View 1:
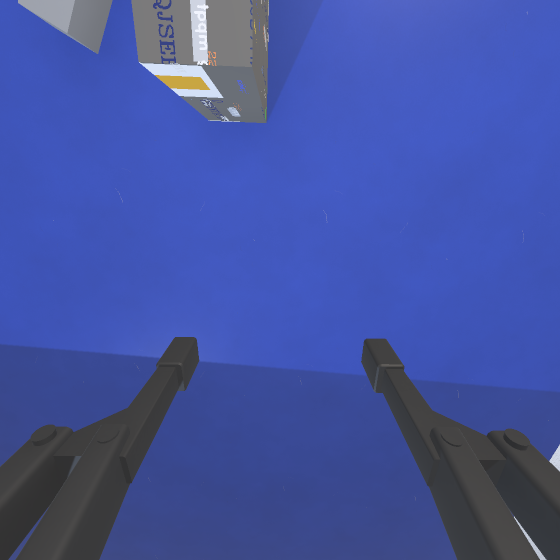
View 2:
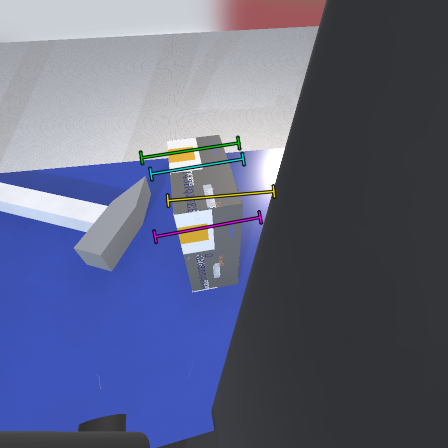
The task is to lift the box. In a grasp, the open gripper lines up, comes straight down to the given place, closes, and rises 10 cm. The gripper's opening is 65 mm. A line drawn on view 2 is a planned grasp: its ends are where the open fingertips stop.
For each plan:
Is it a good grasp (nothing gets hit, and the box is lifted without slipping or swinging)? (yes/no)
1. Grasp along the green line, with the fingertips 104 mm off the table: no
